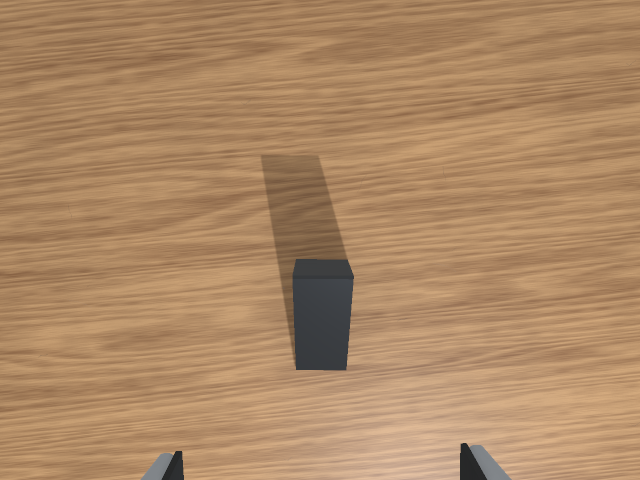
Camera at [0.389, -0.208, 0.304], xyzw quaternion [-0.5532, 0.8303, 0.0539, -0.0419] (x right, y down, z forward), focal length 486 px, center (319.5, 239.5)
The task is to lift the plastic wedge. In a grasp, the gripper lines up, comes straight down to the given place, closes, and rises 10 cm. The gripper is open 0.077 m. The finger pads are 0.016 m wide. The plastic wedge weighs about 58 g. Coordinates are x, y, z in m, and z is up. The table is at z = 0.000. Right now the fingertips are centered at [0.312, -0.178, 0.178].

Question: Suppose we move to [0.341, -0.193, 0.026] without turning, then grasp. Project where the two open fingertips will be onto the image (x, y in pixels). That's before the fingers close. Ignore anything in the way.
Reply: [256, 263] and [389, 260]

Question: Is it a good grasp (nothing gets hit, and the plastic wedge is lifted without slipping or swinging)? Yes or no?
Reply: Yes
